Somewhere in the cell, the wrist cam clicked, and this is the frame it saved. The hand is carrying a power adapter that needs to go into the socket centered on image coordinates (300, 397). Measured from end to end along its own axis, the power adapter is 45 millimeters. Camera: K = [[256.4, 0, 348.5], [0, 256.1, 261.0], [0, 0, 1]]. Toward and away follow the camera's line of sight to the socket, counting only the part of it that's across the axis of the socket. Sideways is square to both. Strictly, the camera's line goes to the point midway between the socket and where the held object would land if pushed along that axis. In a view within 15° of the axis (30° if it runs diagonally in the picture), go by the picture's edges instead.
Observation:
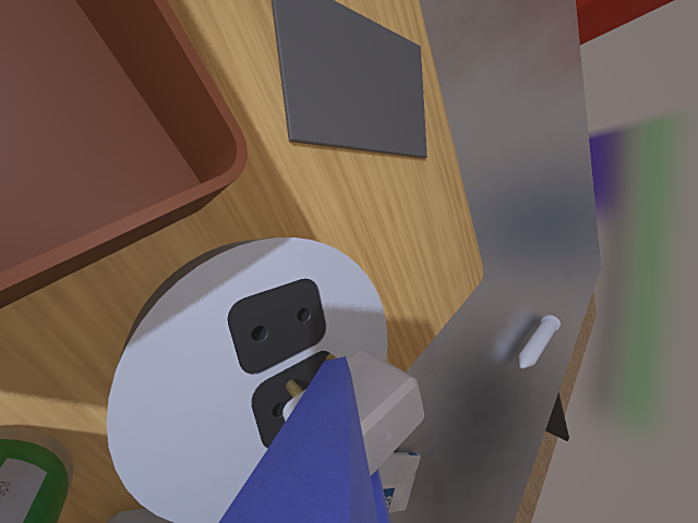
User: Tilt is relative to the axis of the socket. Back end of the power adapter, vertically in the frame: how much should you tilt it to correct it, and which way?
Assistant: 2°, up
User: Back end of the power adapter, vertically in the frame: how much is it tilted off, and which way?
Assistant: 2°, down
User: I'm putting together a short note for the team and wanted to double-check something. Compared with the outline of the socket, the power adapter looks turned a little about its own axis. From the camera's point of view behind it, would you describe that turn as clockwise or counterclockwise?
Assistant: Counterclockwise
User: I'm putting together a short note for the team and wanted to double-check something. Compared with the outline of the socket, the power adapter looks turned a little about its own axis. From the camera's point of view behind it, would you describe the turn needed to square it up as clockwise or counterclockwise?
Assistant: Clockwise
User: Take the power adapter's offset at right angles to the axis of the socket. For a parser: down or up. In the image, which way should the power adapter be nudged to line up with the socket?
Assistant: down
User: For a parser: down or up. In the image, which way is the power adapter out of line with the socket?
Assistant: up
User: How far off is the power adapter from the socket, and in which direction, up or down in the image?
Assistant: 10 mm up
